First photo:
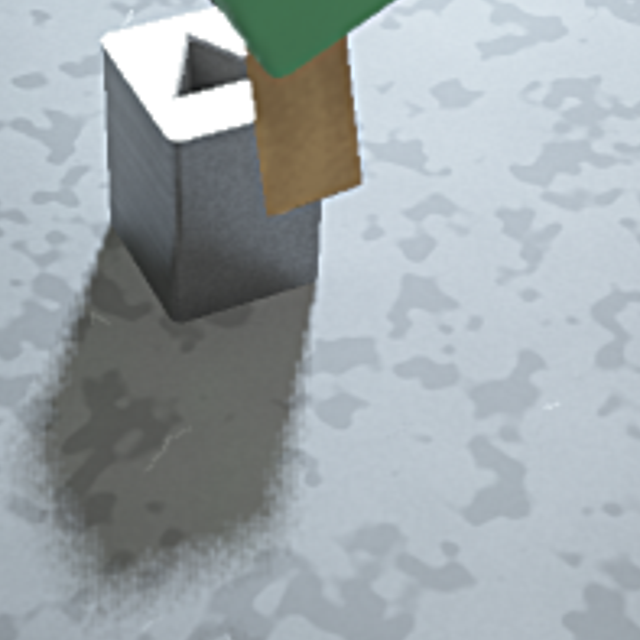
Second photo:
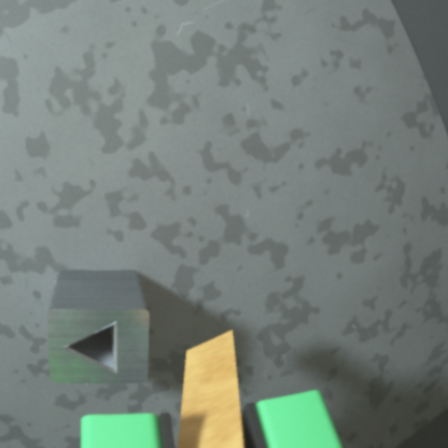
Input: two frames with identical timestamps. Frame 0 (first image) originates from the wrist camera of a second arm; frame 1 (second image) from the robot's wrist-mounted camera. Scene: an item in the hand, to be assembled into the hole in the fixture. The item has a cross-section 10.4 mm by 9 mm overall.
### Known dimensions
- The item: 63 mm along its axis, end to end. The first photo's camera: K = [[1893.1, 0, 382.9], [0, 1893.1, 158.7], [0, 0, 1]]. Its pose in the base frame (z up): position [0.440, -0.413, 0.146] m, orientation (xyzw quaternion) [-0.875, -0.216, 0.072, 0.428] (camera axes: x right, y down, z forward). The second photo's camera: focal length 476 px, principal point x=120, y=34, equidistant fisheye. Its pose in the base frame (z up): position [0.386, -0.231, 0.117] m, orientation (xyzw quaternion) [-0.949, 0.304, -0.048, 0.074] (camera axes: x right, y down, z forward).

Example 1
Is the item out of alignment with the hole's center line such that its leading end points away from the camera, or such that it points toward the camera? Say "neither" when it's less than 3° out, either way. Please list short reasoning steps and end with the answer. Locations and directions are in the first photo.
If it were straight, the item would be seen about 50° from end-on
It's seen about 60° from end-on
Its rear end leans 60 - 50 = 10° away from the camera, so its leading end points toward the camera
So: Toward
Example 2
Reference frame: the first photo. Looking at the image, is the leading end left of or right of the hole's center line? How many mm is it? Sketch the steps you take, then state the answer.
Leading end at x=302, y=192, hole at x=213, y=67
Gap along the axis ≈ 1.2 mm
Pushed straight in, it lands at x=301, y=201
Its miss has a component of 91.1 px right
Scale that way ≈ 9.76 px/mm
Offset = 91.1 / 9.76 = 9.3 mm
So: Right, 9.3 mm
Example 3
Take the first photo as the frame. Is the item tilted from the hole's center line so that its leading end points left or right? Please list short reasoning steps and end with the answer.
Leading end at x=302, y=192
10 mm back along its center line: x=291, y=102
If it were straight, that would be at x=305, y=111
The difference has a component of 14.5 px left
At about 10.53 px/mm, that's 14.5 / 10.53 = 1.4 mm
Its rear end leans asin(1.4 / 10) = 8° that way, so its leading end points right
So: Right
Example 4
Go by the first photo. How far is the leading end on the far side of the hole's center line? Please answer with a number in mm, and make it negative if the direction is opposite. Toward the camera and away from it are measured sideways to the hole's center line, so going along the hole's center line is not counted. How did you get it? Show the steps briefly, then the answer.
The first photo: leading end at x=302, y=192, hole at x=213, y=67
The second photo: leading end at x=216, y=349, hole at x=98, y=348
Let g be the gap along the axis, d the offset away from the first photo's camera, and s the offset to the right in the first photo
s ≈ 9.3 mm
In the first photo it looks -12.2 mm out along the axis: 0.81 g + 0.59 d - 0.02 s = -12.2
In the second photo it looks 23.9 mm across the axis (right is positive): -0.9 d + 0.43 s = 23.9
Solving: g = 1.3 mm, d = -22.1 mm
So: -22.1
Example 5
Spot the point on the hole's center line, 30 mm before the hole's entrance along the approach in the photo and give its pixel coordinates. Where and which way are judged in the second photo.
x=99, y=434
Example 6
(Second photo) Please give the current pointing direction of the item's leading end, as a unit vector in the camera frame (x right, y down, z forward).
[0.17, 0.12, 0.98]
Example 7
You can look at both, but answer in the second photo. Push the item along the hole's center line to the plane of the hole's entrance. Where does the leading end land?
x=214, y=347
